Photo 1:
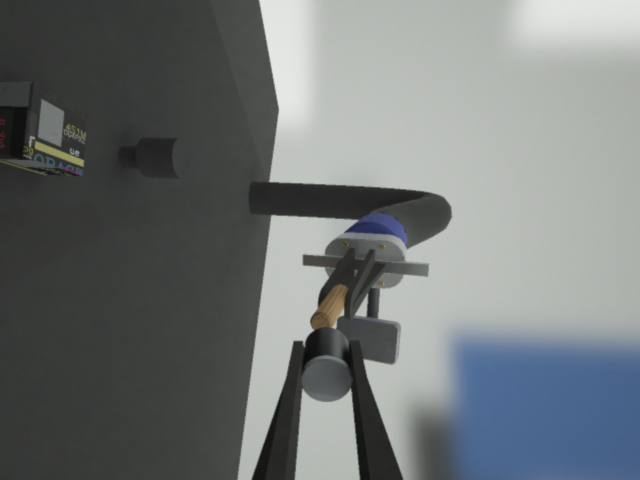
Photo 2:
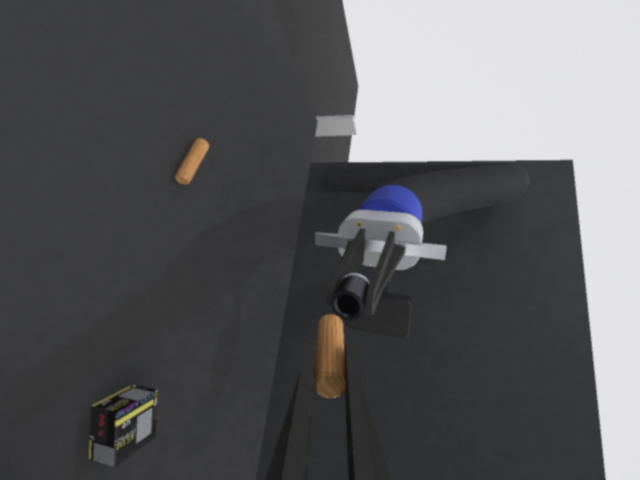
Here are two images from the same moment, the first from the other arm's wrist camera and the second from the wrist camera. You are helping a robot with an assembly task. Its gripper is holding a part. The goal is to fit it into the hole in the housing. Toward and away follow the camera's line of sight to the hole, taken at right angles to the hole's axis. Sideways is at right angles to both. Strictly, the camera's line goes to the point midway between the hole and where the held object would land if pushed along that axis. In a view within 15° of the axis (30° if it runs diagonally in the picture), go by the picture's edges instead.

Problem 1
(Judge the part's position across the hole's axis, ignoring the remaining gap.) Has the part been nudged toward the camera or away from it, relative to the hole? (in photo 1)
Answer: Away from it
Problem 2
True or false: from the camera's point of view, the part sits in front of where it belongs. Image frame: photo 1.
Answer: False
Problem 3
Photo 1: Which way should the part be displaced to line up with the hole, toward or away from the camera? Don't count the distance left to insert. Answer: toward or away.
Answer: toward
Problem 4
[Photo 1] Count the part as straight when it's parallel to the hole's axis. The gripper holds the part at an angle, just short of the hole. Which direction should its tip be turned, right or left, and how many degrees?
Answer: Right, 16 degrees
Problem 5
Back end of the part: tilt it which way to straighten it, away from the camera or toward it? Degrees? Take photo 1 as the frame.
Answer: Toward the camera, 4°
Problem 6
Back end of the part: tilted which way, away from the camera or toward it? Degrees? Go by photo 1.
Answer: Away from the camera, 4°
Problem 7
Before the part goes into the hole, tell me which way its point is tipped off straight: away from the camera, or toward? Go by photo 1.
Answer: Toward
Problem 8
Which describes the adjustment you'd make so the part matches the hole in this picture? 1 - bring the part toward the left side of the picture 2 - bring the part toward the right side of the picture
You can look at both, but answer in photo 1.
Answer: 2
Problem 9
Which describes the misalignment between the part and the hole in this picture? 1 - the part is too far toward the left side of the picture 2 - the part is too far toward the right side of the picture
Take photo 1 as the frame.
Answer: 1
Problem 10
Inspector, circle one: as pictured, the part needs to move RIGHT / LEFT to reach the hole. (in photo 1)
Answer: Right
